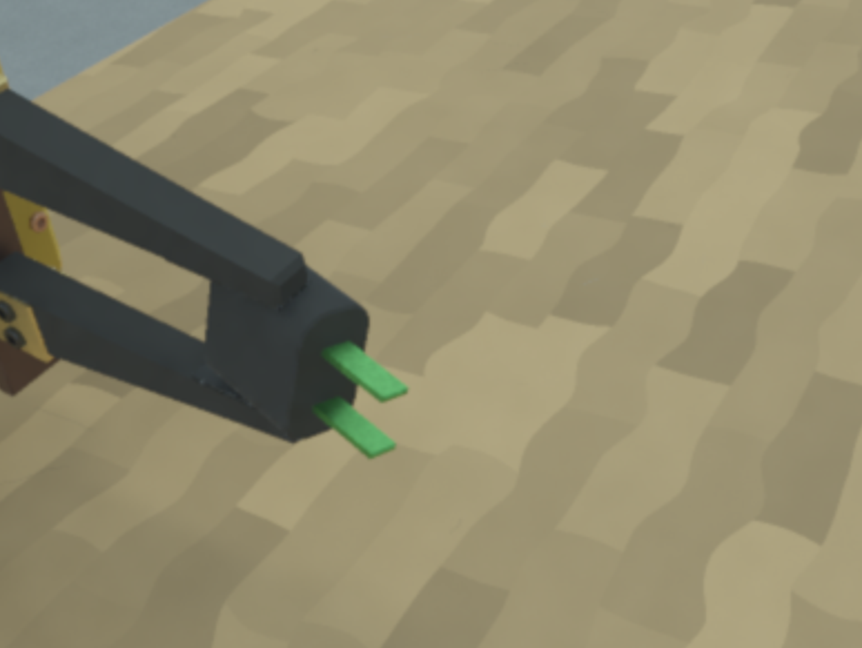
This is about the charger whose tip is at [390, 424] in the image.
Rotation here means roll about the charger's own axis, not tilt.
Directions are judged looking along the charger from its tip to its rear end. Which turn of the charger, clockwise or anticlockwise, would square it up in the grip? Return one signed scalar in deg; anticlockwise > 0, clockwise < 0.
+16
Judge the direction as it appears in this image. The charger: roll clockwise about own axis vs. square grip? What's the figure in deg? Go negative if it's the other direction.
+16
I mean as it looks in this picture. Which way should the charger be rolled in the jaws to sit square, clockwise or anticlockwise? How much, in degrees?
anticlockwise, 16°
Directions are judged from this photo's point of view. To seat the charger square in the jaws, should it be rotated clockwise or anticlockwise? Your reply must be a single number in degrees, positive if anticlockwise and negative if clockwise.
+16
